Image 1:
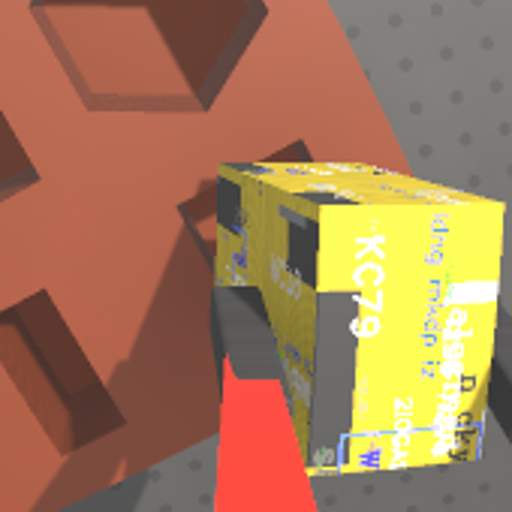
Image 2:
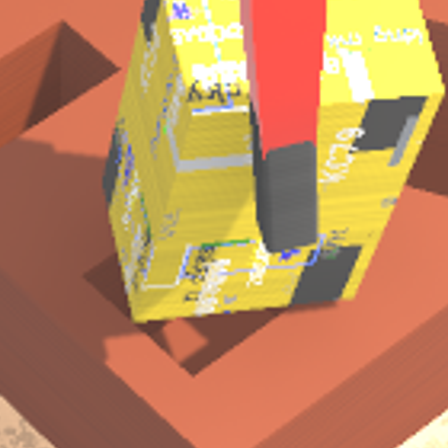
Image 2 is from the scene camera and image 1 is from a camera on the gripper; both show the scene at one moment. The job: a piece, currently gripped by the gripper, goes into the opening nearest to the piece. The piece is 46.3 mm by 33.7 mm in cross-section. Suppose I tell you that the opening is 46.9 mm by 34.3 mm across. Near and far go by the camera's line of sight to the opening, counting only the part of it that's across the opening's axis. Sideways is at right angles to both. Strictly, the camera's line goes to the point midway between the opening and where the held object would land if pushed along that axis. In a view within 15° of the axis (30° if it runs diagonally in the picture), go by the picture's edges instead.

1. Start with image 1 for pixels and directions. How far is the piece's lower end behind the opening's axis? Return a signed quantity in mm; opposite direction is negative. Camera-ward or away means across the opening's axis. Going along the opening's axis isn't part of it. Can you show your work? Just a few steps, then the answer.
Image 1: leading end at [284, 259], opening at [282, 255]
Image 2: leading end at [226, 240], opening at [220, 267]
Let g be the gap along the axis, d the offset away from image 1's camera, and s the offset to the right in image 1
s ≈ -0.1 mm
In image 1 it looks 1.2 mm out along the axis: 0.31 g + 0.95 d = 1.2
In image 2 it looks 5.5 mm out along the axis: 0.63 g - 0.6 d - 0.5 s = 5.5
Solving: g = 7.5 mm, d = -1.2 mm
So: -1.2

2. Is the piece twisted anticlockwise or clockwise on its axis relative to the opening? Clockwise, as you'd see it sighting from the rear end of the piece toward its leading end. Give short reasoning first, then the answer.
Across its leading end, its midline runs from [280, 354] to [287, 161]
Matched to the opening, that would run from [326, 340] to [240, 175]
So it's rolled about 30° clockwise
So: clockwise

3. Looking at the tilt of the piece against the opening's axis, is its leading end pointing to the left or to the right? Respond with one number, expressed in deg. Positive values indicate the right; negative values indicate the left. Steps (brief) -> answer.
Leading end at [284, 259]
50 mm back along its center line: [363, 311]
If it were straight, that would be at [326, 333]
The difference has a component of 42.4 px to the right
At about 5.33 px/mm, that's 42.4 / 5.33 = 8.0 mm
Its rear end leans asin(8.0 / 50) = 9° that way, so its leading end points to the left
So: -9

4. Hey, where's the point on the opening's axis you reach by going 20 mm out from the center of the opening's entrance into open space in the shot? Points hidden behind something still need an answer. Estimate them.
[296, 279]

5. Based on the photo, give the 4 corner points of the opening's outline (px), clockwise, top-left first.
[175, 206], [301, 137], [383, 301], [263, 365]

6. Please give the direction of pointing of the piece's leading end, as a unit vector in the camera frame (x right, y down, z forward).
[-0.12, -0.17, 0.98]

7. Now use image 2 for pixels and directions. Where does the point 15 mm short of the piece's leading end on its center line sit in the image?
[240, 200]

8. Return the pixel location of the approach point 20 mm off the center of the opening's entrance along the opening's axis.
[227, 204]

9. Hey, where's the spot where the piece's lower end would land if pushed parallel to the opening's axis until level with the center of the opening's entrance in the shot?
[223, 263]

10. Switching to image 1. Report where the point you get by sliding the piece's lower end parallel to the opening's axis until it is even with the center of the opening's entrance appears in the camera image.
[280, 251]
